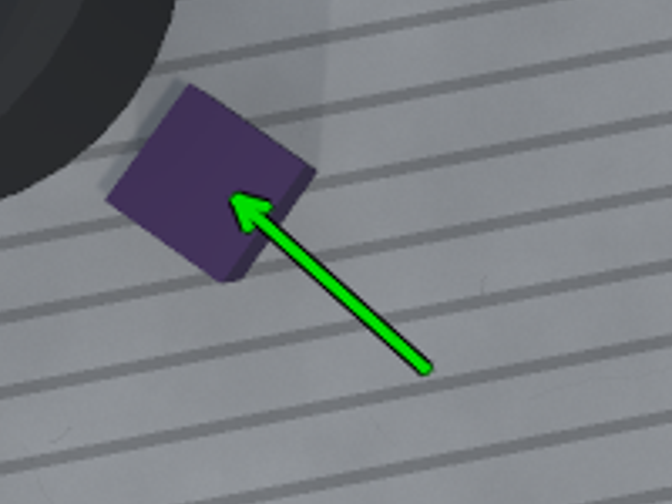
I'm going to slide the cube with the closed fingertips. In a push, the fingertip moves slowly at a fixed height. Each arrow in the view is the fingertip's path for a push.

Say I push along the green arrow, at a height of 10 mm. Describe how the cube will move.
It slides along with almost no turn.
